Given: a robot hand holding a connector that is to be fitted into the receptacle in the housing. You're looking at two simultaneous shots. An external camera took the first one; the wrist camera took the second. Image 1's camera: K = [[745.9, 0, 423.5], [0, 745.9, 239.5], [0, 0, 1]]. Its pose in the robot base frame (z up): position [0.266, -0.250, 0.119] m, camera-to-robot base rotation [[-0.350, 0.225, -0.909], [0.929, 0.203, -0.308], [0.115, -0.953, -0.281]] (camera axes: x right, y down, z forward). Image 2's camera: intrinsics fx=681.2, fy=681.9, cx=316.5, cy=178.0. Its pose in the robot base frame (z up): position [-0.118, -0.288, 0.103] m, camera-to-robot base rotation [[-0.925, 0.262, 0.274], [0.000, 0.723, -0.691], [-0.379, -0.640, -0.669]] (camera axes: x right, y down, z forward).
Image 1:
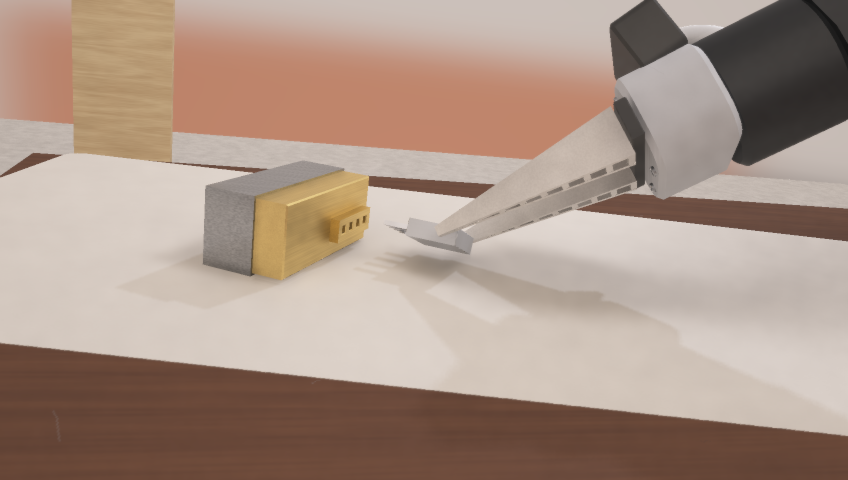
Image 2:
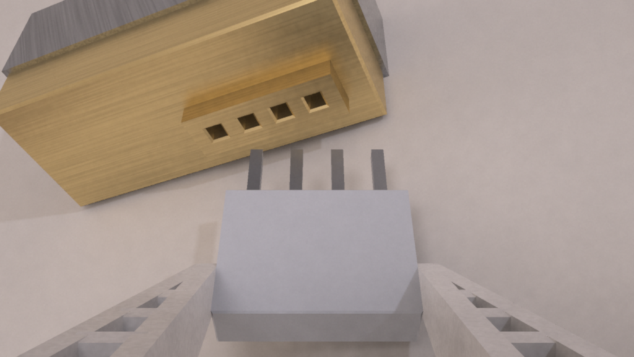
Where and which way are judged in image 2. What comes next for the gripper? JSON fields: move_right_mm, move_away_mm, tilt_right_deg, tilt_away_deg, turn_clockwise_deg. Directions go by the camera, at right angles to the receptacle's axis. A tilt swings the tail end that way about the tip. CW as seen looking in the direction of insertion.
{"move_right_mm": -11.2, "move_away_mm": 5.0, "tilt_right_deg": 0, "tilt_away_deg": 0, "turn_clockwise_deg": -22}
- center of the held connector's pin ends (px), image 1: (392, 226)
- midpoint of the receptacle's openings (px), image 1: (354, 224)
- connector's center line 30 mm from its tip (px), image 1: (446, 238)
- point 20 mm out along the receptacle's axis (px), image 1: (390, 232)
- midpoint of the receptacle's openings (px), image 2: (264, 118)
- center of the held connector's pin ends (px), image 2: (316, 153)
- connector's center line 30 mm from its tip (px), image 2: (316, 277)
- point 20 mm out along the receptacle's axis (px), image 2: (259, 184)
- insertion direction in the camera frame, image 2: [0.00, -0.72, 0.69]
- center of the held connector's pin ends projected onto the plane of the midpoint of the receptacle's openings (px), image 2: (316, 102)
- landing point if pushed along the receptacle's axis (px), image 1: (364, 220)
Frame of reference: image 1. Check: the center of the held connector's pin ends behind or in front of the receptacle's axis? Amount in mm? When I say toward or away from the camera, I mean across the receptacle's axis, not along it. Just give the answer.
behind, 11.9 mm
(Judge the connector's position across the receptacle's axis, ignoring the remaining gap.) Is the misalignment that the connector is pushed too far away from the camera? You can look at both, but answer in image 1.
Yes
